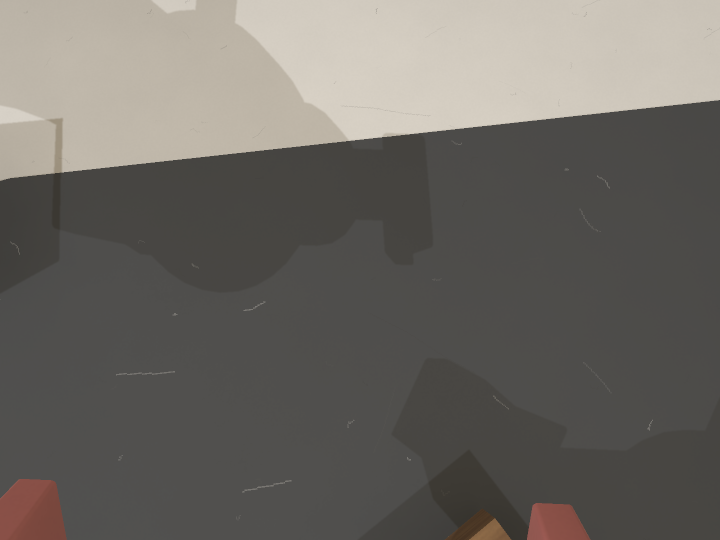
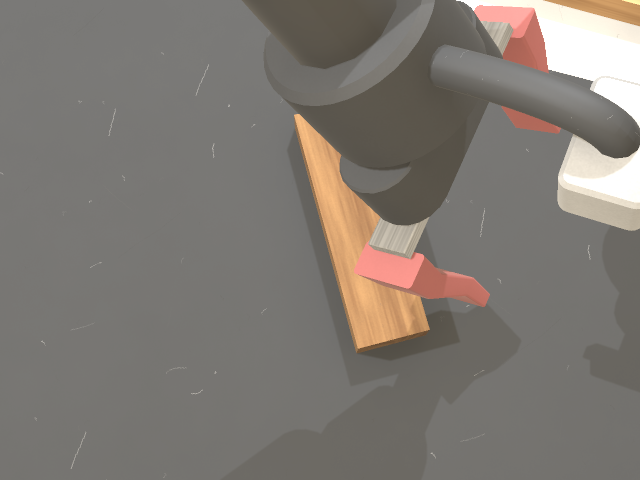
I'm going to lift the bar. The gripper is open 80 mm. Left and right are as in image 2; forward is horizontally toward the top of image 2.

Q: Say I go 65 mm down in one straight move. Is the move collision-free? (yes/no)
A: yes
